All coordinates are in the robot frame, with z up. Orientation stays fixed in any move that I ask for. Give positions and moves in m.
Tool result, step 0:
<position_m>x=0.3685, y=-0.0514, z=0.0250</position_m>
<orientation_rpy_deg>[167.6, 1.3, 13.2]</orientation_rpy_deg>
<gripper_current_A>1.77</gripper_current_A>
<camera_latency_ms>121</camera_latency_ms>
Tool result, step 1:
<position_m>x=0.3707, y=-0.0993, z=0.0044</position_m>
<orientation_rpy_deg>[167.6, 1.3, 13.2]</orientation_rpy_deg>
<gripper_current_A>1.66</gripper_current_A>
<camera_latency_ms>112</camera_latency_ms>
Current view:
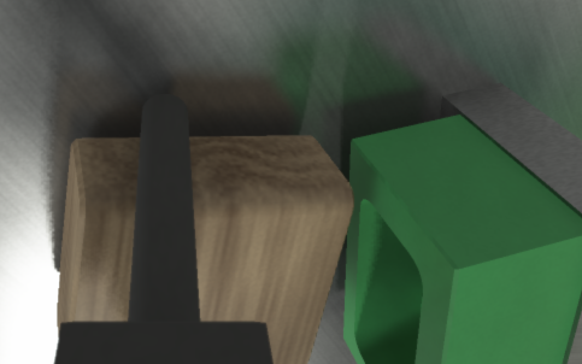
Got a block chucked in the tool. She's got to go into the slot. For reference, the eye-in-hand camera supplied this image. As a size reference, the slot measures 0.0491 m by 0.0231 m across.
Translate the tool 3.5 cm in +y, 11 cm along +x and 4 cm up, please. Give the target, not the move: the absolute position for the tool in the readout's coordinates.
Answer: x=0.4807, y=-0.0643, z=0.0444
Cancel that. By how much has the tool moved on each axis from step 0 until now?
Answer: x=0.0022, y=-0.0479, z=-0.0206
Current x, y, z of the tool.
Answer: x=0.3707, y=-0.0993, z=0.0044
